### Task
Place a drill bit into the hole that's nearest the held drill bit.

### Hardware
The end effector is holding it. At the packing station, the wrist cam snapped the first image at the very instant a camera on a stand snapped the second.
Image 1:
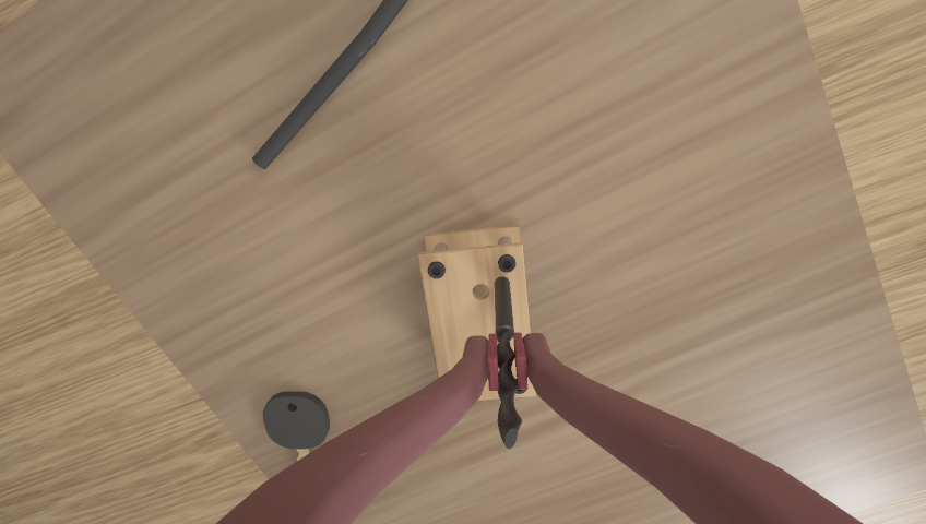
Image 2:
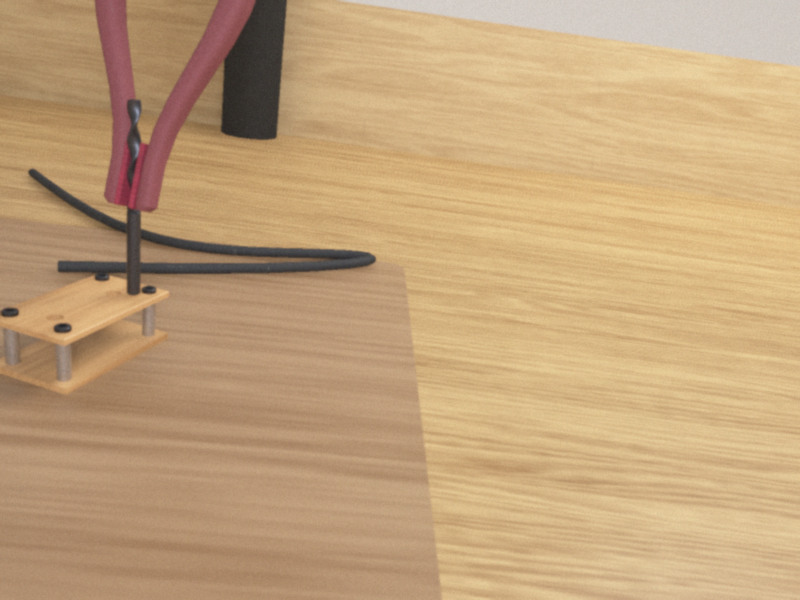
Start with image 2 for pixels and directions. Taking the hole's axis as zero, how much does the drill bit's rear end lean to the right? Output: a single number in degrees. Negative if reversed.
0

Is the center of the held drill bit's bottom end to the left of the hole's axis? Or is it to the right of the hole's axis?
Right

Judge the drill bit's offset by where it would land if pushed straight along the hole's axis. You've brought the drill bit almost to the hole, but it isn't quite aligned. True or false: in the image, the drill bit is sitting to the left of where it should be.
False
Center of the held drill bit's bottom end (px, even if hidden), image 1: [502, 283]
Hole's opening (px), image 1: [480, 291]
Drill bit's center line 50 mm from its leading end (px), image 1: [506, 368]
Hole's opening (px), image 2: [113, 293]
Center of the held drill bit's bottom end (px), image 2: [133, 293]
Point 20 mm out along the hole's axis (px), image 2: [113, 244]
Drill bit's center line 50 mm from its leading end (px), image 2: [134, 167]
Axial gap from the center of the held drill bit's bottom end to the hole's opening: 1 mm
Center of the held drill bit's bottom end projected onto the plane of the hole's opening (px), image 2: [133, 295]
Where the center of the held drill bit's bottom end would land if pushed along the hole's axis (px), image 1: [502, 282]

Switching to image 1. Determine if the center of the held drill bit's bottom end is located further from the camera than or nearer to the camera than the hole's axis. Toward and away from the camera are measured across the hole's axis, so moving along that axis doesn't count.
Nearer
